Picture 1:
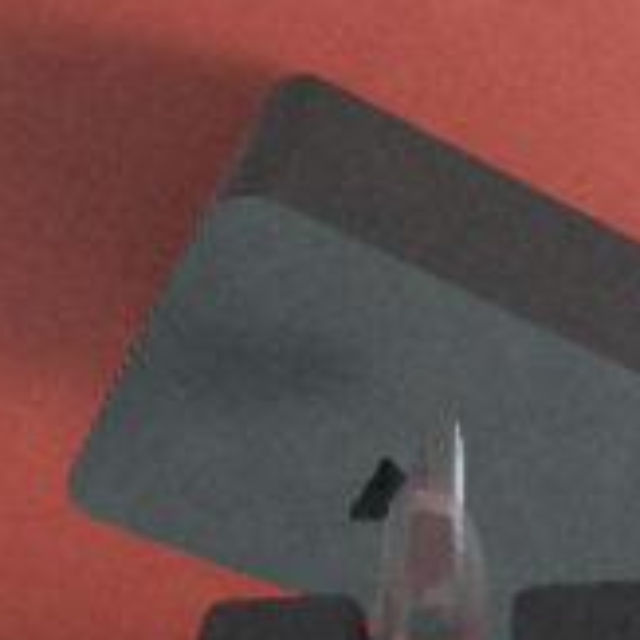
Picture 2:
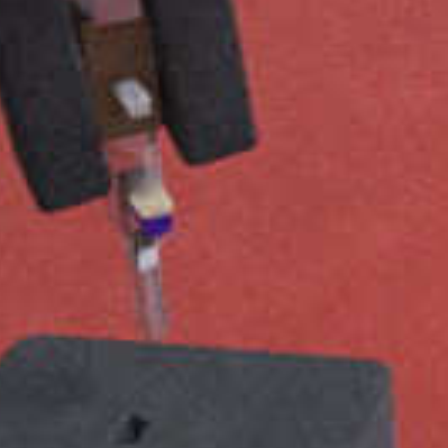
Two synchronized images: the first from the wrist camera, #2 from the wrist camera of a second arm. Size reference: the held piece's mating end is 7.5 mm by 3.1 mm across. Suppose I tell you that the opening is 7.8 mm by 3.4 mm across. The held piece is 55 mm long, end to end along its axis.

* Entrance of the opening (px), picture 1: (380, 495)
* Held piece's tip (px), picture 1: (443, 442)
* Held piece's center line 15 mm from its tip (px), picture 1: (437, 563)
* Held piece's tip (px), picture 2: (153, 328)
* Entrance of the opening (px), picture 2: (130, 430)
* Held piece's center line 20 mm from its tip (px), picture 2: (133, 192)
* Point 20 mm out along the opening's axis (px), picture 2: (108, 297)
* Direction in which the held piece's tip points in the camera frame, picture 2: [0.10, 0.77, 0.63]
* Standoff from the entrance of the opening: 8.1 mm
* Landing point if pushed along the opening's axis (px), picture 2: (161, 380)
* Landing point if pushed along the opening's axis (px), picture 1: (445, 390)
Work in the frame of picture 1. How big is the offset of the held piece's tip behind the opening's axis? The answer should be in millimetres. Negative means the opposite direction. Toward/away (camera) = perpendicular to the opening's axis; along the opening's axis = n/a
-11.8
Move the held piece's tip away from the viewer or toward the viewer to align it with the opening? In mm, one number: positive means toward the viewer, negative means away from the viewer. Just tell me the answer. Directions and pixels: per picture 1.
-11.8
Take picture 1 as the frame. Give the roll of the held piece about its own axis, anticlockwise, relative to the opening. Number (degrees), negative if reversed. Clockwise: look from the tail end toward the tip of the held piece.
35.7
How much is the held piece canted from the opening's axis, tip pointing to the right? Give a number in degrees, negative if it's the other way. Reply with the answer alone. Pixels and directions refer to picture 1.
0.0
